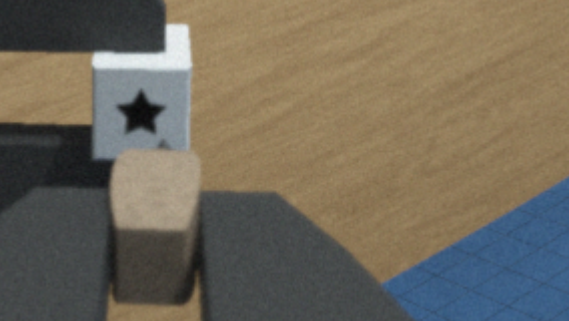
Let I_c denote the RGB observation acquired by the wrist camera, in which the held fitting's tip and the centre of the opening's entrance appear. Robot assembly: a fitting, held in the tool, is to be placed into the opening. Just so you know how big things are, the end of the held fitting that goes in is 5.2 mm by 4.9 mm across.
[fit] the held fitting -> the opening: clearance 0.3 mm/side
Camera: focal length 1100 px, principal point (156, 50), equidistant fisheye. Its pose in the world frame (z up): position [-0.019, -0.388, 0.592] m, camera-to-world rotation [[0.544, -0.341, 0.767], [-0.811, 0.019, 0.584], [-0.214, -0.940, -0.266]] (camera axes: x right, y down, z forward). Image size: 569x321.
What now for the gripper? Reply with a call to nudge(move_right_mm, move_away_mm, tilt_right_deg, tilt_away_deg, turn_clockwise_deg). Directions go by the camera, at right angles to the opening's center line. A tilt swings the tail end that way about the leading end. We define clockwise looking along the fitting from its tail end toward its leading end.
nudge(-3.1, -2.3, 2, -1, 0)

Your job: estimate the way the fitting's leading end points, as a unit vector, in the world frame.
[0.85, 0.52, -0.01]

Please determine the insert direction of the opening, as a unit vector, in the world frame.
[0.83, 0.55, -0.02]

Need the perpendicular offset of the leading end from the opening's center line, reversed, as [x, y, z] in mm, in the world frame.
[-1.3, 2.0, 3.0]
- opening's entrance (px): (140, 114)
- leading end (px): (163, 156)
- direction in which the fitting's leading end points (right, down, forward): [0.05, -0.27, 0.96]
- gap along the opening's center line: 9.6 mm
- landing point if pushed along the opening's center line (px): (163, 131)
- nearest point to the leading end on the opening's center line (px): (139, 138)
